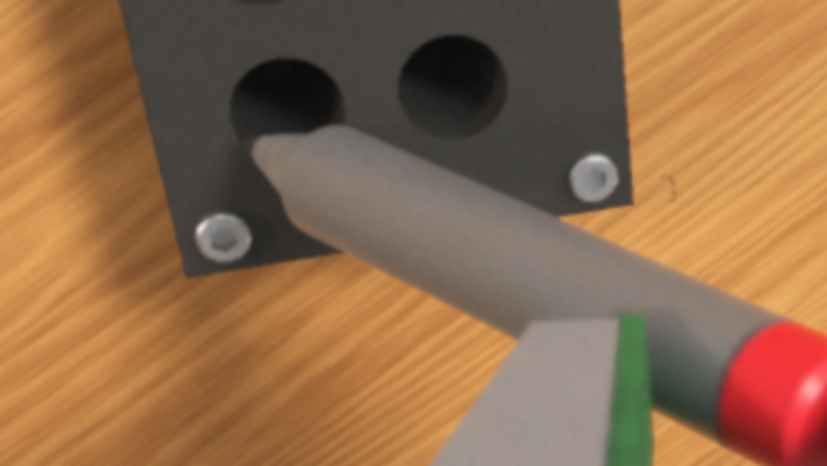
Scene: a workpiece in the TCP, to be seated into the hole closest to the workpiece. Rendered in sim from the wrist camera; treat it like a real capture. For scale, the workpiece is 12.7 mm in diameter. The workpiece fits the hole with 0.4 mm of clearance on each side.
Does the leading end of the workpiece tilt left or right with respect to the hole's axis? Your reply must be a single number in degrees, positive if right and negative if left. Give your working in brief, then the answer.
Leading end at x=247, y=141
50 mm back along its center line: x=522, y=272
If it were straight, that would be at x=280, y=349
The difference has a component of 254.6 px right
At about 10.49 px/mm, that's 254.6 / 10.49 = 24.3 mm
Its rear end leans asin(24.3 / 50) = 29° that way, so its leading end points left
Final answer: -29
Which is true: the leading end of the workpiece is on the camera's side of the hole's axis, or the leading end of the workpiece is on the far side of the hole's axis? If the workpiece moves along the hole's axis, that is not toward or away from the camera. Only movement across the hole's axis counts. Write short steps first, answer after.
Leading end at x=247, y=141, hole at x=288, y=111
Gap along the axis ≈ 2.7 mm
Pushed straight in, it lands at x=245, y=133
Its miss has a component of 15.3 px away from the camera
Scale that way ≈ 7.97 px/mm
Offset = 15.3 / 7.97 = 1.9 mm
Final answer: Far side
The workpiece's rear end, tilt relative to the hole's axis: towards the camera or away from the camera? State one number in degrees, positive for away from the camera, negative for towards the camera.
-1
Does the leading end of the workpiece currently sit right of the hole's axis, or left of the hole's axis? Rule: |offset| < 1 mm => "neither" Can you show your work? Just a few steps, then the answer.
Leading end at x=247, y=141, hole at x=288, y=111
Gap along the axis ≈ 2.7 mm
Pushed straight in, it lands at x=245, y=133
Its miss has a component of 45.7 px left
Scale that way ≈ 8.64 px/mm
Offset = 45.7 / 8.64 = 5.3 mm
Final answer: Left
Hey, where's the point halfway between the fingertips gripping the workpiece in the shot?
x=760, y=374
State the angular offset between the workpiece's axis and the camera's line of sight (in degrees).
35°
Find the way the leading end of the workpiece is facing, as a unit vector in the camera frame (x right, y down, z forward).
[-0.72, -0.36, 0.59]
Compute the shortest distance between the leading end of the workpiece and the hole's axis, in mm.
5.6 mm
